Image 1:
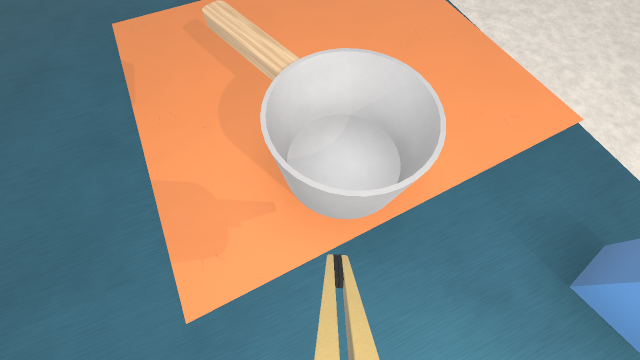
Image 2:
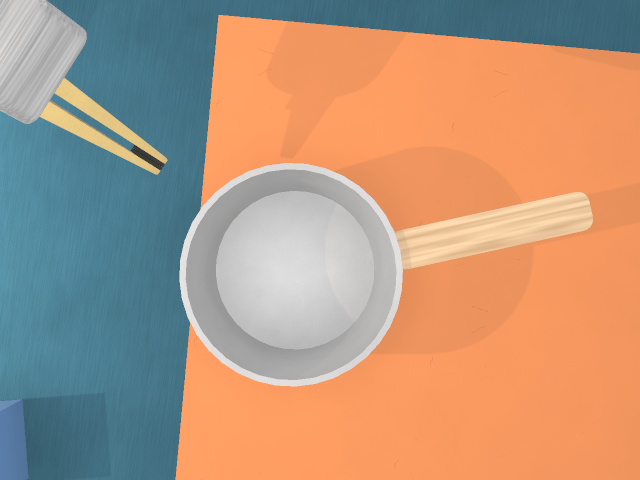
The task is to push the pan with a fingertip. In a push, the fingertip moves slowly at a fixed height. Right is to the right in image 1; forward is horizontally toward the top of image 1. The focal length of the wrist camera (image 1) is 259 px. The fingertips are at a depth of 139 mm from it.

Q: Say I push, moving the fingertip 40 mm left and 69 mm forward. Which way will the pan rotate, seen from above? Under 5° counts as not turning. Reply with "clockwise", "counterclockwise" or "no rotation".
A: clockwise

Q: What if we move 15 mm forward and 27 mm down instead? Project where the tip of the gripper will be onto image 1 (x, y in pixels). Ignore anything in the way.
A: [333, 241]

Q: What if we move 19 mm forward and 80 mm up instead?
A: [354, 148]

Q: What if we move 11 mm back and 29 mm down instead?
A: [334, 283]

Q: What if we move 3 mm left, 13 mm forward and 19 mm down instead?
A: [329, 241]

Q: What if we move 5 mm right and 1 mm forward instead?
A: [346, 256]

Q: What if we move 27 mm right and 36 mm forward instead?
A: [379, 196]
